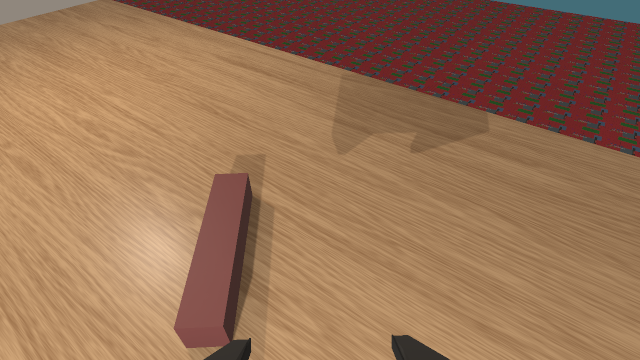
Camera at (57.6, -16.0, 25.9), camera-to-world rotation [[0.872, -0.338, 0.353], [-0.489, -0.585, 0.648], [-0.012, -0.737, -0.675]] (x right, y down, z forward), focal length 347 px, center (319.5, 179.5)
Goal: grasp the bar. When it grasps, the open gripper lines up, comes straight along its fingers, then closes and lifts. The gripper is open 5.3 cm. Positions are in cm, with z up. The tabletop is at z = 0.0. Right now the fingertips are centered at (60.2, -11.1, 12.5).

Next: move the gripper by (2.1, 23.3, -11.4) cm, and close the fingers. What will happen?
It's held firmly, and lifts cleanly.

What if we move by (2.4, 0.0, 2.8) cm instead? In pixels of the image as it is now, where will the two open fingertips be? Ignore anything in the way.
(305, 276) and (457, 272)

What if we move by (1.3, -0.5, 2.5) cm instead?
(282, 305) and (441, 301)
